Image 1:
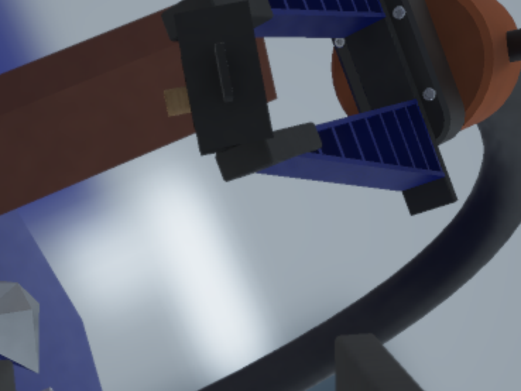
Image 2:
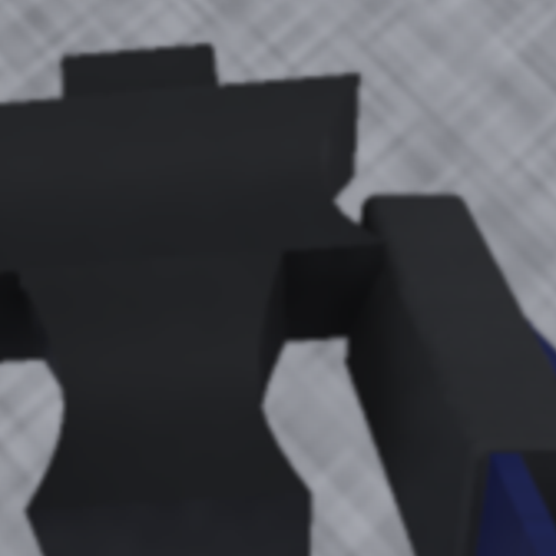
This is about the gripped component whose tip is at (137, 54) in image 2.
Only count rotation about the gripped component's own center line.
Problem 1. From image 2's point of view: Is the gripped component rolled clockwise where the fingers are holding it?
No

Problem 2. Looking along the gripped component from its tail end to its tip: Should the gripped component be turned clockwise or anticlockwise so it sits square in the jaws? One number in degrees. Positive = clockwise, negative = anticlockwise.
10

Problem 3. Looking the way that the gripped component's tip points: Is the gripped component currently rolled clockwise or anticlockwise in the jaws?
Anticlockwise

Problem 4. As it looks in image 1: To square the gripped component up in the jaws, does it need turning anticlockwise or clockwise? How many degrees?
10 degrees anticlockwise
